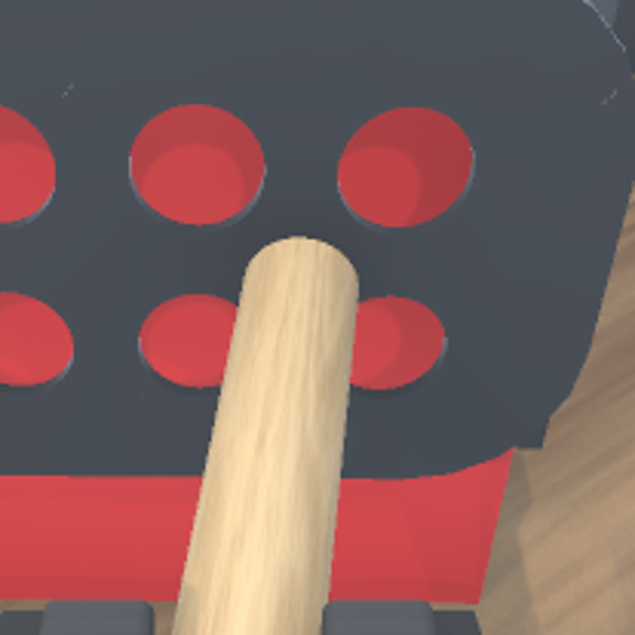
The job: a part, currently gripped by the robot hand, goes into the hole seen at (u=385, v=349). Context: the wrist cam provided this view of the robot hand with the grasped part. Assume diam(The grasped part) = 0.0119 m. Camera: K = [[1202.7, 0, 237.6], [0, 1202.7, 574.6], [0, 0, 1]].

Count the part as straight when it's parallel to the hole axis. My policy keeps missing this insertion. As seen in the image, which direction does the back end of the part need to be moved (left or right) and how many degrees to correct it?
Right, 8 degrees

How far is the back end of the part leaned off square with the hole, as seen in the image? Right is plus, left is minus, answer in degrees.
-8°

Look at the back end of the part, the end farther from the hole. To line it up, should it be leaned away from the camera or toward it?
Toward it

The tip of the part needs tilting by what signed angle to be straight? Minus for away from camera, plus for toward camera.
-3°

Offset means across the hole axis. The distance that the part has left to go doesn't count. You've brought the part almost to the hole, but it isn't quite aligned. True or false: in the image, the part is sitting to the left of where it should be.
True

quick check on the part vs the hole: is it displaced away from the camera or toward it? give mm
toward the camera, 11 mm

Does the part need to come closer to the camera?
No.

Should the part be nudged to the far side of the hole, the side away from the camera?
Yes
